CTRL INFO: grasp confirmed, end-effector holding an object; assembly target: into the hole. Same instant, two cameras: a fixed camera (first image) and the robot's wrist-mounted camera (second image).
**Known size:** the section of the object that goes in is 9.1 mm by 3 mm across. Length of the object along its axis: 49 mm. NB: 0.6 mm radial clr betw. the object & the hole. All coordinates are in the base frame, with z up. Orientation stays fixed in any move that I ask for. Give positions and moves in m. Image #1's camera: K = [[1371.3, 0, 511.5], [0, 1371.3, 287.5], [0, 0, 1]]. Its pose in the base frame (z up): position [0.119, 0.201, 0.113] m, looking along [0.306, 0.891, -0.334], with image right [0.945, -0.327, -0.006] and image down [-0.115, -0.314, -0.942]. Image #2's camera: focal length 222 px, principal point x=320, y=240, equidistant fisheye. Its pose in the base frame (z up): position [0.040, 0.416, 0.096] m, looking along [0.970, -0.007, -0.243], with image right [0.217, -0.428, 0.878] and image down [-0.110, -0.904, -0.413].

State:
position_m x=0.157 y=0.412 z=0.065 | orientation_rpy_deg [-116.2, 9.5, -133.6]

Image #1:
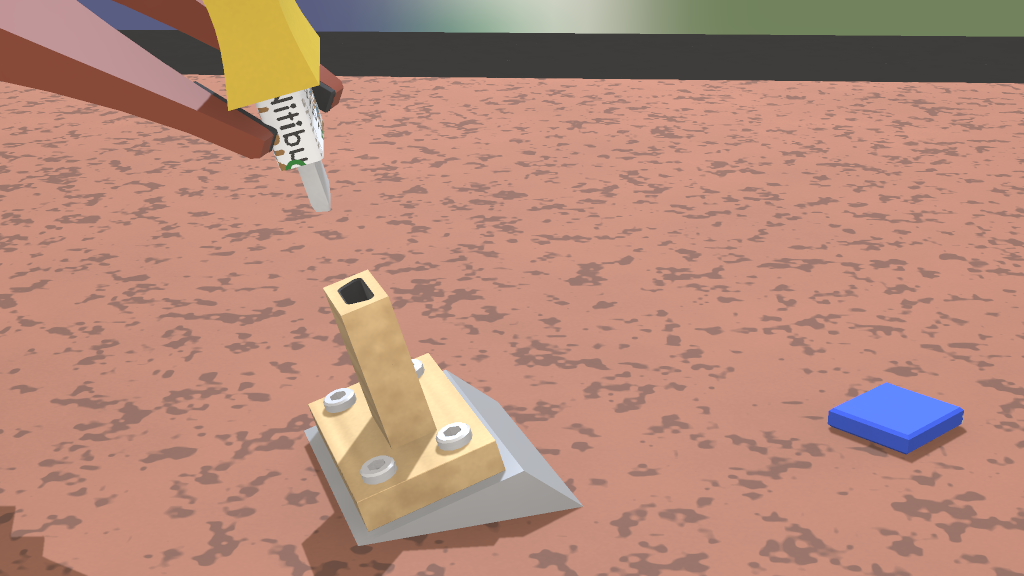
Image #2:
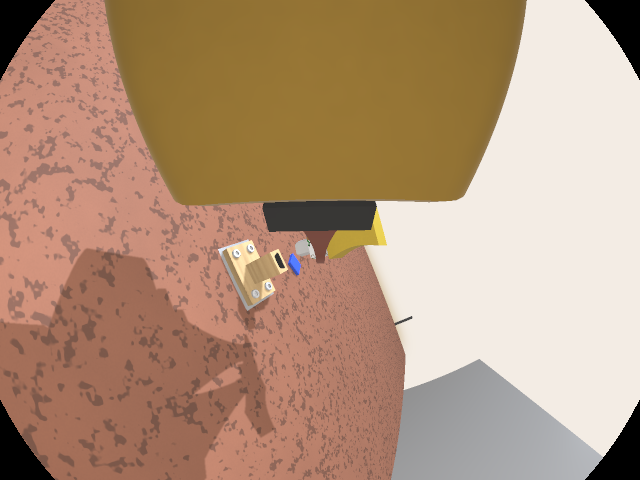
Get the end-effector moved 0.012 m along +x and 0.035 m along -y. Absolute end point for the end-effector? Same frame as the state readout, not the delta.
x=0.169 y=0.377 z=0.065

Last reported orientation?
[-116.2, 9.5, -133.6]

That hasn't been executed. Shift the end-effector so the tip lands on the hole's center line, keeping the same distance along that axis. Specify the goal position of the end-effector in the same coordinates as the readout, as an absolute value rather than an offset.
x=0.157 y=0.410 z=0.065
